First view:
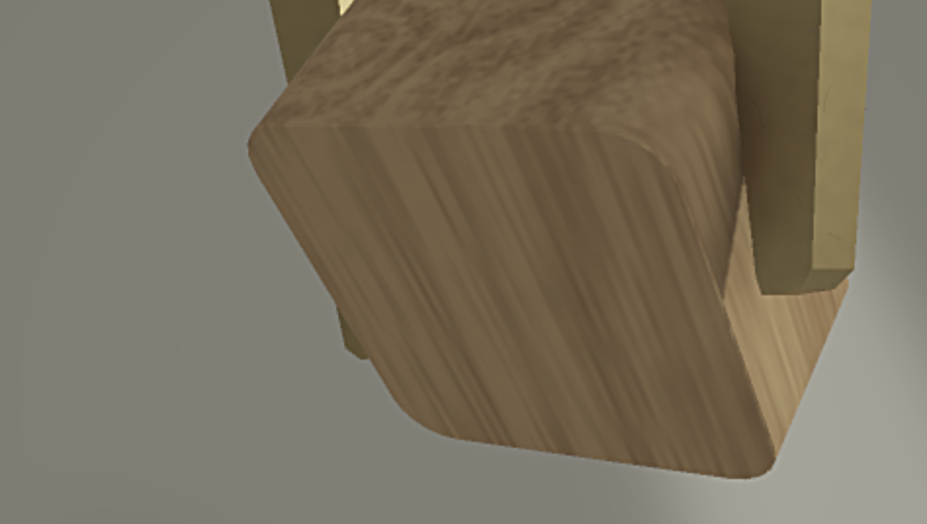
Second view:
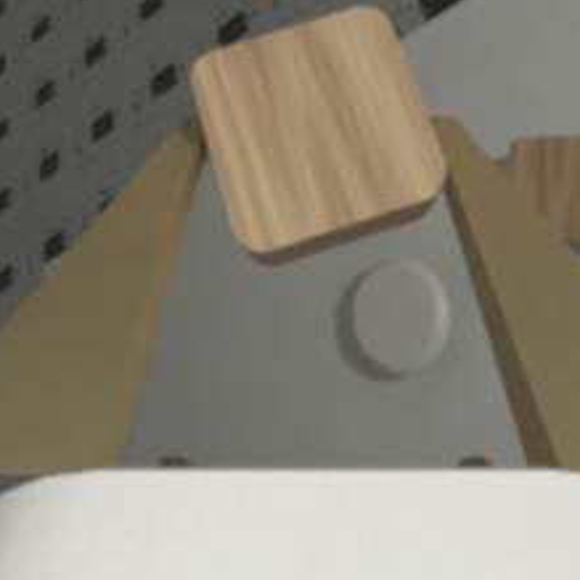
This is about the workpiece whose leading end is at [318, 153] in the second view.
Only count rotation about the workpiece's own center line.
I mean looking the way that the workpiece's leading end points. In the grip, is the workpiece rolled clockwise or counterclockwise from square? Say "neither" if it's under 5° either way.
Counterclockwise
